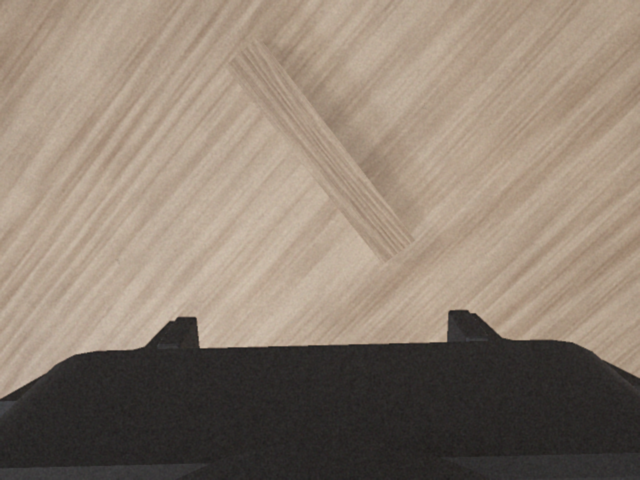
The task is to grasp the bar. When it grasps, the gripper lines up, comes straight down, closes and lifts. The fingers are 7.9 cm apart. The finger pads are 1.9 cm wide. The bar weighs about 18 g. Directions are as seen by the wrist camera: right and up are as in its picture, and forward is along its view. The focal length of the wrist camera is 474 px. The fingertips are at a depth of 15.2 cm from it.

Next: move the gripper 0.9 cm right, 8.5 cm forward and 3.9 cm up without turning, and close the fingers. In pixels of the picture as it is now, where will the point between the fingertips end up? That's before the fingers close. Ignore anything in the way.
(339, 227)

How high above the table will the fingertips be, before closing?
0.9 cm

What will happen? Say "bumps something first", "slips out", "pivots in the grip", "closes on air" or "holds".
holds
